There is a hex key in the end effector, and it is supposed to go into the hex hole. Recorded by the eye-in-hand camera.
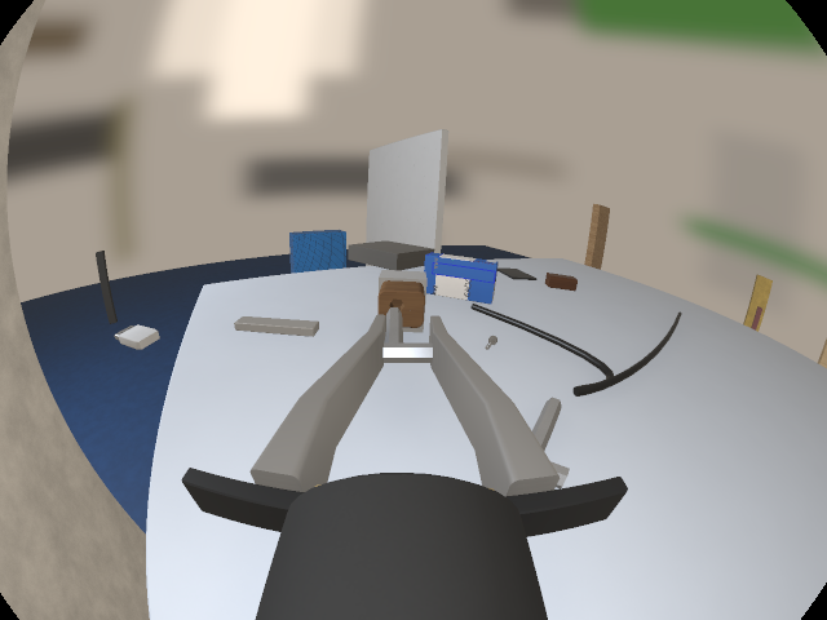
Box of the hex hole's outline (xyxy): [389, 299, 404, 312]
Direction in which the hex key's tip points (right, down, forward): [-0.04, -0.38, 0.93]
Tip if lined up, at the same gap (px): (395, 314)
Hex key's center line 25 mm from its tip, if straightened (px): (392, 329)
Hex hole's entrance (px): (396, 305)
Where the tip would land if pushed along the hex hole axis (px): (395, 305)
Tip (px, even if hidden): (394, 313)
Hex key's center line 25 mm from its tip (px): (394, 329)
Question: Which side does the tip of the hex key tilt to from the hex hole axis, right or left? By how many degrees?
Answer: Left, 3°
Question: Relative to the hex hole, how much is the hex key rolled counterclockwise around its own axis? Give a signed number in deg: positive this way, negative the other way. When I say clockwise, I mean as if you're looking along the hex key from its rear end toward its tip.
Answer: +2
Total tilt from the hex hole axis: 3°
